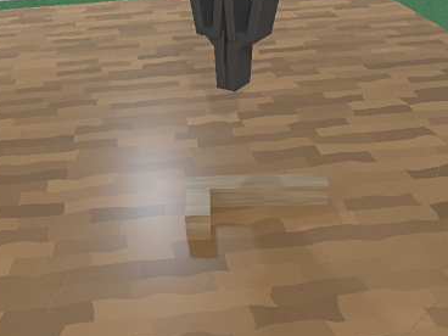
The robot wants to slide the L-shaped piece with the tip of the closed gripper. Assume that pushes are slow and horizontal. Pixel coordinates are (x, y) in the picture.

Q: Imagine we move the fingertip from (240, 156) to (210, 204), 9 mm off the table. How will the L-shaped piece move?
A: It slides, and turns counterclockwise by about 30° (seen from above).
